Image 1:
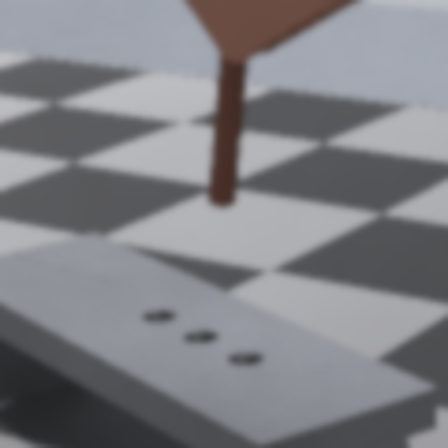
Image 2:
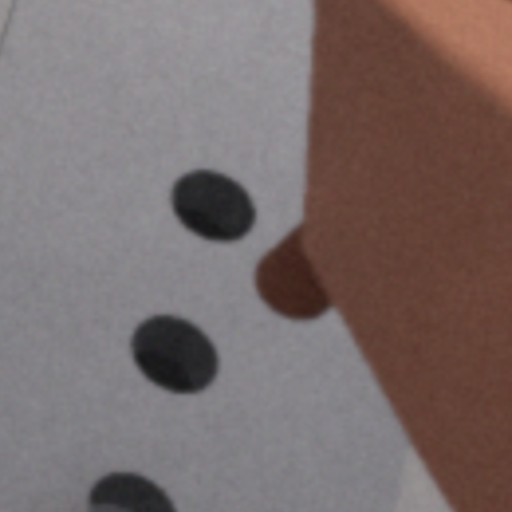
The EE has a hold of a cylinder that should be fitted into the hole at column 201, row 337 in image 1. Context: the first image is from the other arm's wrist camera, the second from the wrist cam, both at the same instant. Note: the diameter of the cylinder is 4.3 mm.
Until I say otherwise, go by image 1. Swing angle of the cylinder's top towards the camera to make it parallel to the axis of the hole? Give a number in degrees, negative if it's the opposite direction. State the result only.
-7
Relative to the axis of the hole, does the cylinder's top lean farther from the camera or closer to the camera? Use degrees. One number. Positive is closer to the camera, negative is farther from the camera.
7
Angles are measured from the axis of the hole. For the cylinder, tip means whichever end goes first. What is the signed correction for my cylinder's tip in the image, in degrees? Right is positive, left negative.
6°
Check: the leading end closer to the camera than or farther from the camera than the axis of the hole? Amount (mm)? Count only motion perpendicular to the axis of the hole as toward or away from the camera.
closer, 2.1 mm
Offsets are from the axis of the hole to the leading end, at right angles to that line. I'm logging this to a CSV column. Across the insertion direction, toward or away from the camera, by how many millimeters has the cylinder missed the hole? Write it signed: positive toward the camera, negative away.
2.1
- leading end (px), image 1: (221, 203)
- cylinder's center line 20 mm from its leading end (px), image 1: (232, 78)
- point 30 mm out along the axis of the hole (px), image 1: (193, 149)
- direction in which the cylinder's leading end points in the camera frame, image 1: [-0.12, 0.93, 0.36]
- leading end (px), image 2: (292, 285)
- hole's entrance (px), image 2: (174, 354)
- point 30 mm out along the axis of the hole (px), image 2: (306, 159)
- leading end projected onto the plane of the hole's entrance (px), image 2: (195, 417)
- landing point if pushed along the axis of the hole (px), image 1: (226, 340)
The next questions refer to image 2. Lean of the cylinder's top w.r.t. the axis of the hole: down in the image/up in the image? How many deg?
Hard to tell from this view: somewhere between 15 deg up and 14 deg down. I'd look again from closer, or from another side.
